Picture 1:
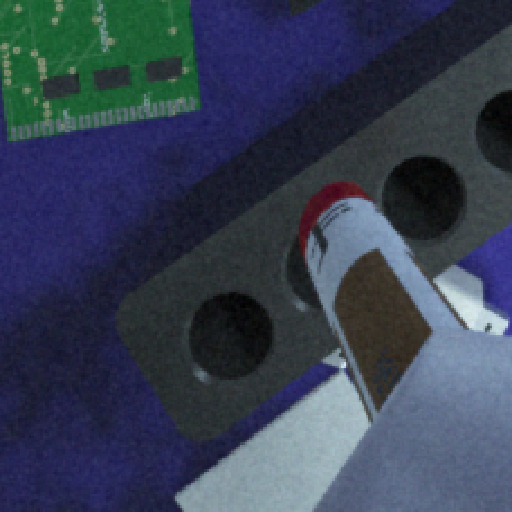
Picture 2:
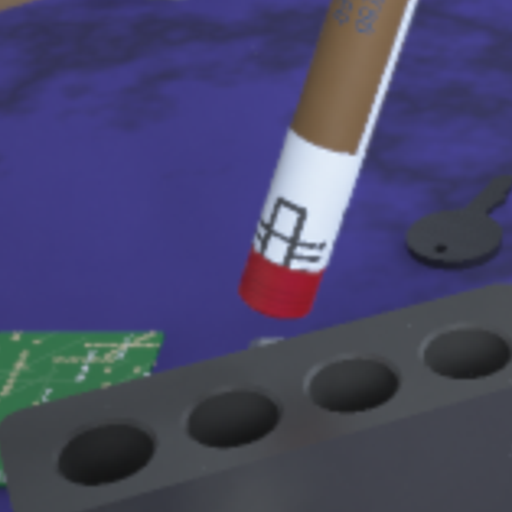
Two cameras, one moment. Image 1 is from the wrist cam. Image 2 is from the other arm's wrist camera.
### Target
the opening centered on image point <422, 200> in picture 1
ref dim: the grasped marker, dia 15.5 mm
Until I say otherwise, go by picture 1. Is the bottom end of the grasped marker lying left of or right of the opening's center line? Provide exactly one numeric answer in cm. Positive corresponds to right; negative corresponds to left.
-1.7
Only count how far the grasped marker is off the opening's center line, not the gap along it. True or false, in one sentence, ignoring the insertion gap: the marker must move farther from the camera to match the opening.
True, it must move farther from the camera.
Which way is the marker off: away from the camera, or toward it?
toward
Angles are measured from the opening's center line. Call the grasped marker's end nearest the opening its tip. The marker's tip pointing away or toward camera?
away
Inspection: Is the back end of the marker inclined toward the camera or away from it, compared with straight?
The back end is inclined 17° toward the camera.
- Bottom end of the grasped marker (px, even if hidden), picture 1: [336, 224]
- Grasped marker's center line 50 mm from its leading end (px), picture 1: [402, 341]
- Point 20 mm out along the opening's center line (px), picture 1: [418, 262]
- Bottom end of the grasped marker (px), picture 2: [273, 302]
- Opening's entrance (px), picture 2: [352, 381]
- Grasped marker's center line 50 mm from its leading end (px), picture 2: [347, 80]
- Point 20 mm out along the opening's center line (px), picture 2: [345, 301]
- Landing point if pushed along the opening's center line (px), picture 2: [280, 361]
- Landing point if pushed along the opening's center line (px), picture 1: [346, 181]
